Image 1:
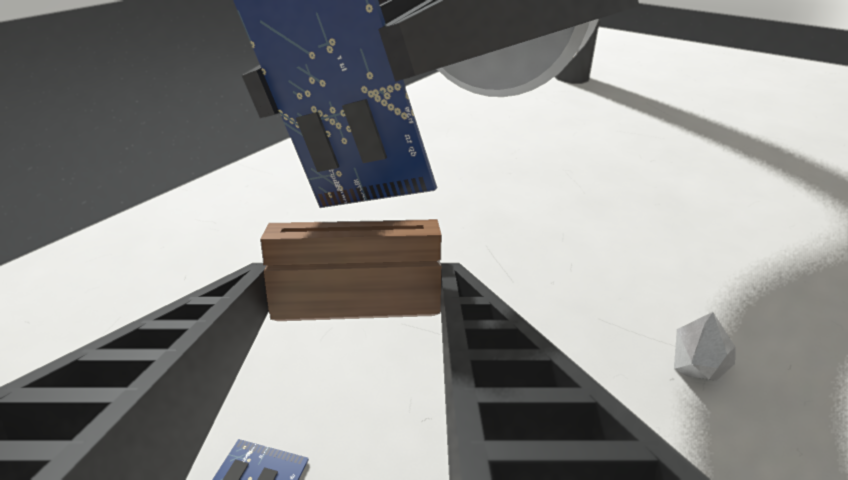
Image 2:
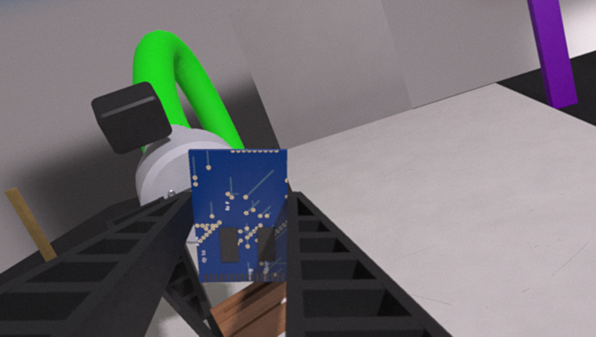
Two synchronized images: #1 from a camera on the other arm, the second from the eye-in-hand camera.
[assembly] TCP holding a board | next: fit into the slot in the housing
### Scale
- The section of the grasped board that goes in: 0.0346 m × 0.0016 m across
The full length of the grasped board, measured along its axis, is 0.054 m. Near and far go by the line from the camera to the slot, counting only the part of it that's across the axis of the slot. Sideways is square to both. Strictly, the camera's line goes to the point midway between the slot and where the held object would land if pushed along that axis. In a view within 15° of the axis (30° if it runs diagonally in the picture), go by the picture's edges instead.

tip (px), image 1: (375, 199)
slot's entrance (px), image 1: (353, 228)
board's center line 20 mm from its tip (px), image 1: (346, 121)
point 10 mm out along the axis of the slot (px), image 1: (351, 190)
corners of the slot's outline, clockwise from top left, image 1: (281, 228), (423, 225), (424, 229), (280, 232)
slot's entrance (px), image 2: (262, 286)
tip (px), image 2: (244, 281)
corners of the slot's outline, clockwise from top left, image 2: (222, 309), (296, 262), (299, 265), (224, 313)
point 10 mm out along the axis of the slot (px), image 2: (254, 268)
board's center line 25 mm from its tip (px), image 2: (241, 223)
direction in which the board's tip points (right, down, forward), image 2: [-0.01, 0.95, 0.31]
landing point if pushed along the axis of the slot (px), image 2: (250, 294)
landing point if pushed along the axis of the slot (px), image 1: (376, 227)

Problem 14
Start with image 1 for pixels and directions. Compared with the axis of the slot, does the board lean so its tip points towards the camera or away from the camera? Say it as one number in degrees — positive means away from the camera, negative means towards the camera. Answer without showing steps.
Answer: -2

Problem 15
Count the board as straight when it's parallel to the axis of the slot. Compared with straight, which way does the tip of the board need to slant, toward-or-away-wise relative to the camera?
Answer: Away from the camera

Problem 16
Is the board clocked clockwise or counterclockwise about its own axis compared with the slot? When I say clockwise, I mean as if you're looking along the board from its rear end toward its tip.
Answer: clockwise

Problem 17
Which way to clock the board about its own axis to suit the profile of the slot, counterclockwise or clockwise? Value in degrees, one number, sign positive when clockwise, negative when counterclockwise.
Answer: -29

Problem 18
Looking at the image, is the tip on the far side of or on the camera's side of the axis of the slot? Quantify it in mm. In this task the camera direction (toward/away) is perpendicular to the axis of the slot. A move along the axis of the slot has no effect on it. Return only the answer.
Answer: 0 mm

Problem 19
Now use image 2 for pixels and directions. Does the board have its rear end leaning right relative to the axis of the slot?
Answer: yes
